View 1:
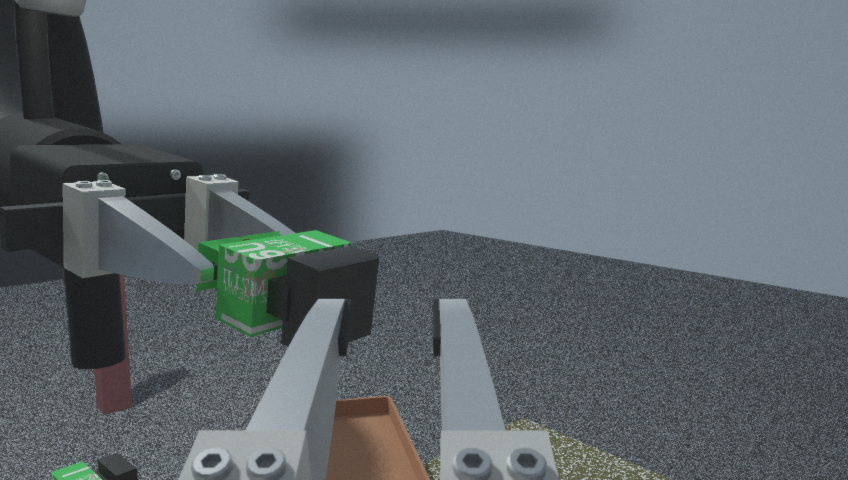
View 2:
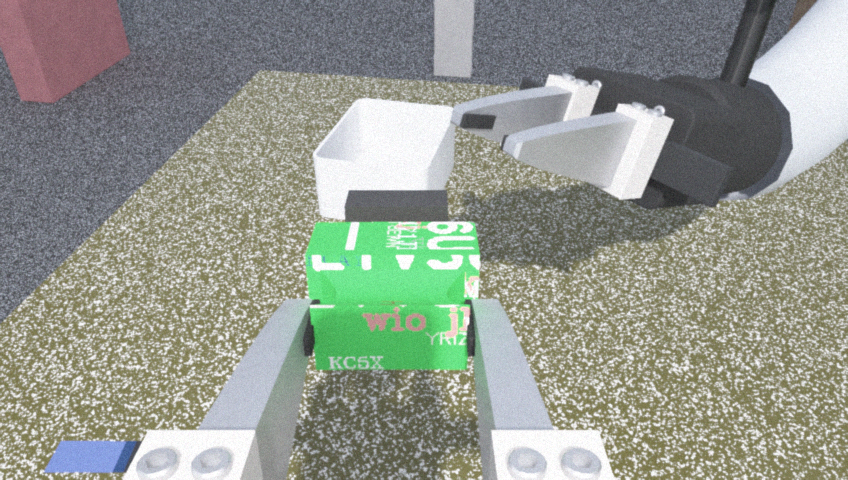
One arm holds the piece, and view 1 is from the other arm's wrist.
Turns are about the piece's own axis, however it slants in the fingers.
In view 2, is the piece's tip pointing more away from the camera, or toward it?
away

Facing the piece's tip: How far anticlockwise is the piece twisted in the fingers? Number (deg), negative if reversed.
0
